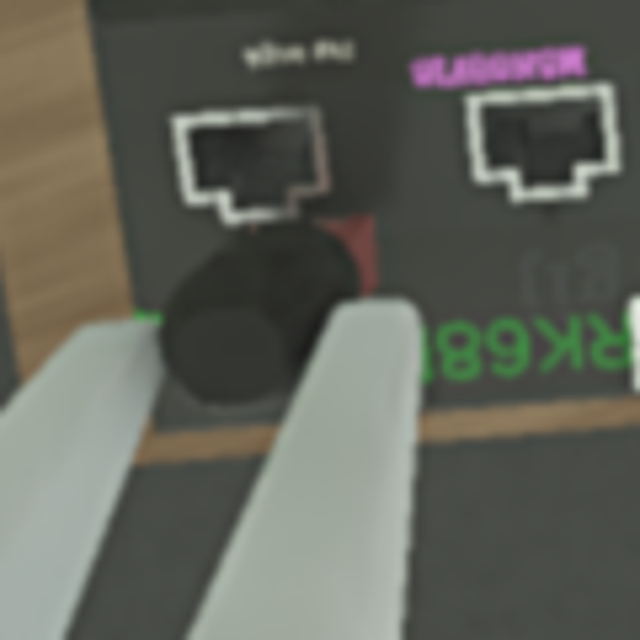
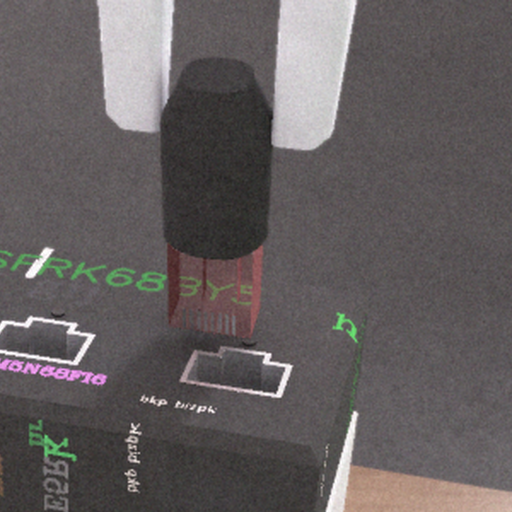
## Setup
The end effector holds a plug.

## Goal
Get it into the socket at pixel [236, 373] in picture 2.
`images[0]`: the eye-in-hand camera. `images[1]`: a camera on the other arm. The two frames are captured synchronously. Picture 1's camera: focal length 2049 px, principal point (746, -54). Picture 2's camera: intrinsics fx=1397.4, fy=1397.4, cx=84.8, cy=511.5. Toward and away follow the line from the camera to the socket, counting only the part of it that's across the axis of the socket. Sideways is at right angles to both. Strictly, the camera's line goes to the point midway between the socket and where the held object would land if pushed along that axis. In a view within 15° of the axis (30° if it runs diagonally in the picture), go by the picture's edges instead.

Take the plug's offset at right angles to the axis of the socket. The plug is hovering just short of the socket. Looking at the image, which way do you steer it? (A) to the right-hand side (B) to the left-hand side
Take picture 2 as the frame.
A
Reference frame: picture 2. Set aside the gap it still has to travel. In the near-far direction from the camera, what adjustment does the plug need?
Move it nearer the camera.
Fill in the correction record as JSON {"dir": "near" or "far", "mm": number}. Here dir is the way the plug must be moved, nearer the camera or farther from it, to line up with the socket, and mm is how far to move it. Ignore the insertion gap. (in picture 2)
{"dir": "near", "mm": 10.4}
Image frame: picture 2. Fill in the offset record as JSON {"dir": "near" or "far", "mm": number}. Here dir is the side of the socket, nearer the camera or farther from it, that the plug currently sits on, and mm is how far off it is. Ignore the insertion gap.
{"dir": "far", "mm": 10.4}
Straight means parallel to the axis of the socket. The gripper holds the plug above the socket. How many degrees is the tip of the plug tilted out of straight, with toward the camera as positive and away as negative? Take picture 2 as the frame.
-12°
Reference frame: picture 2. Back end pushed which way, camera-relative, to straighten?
Away from the camera.
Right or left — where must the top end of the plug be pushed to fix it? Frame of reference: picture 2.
It must be pushed to the right.
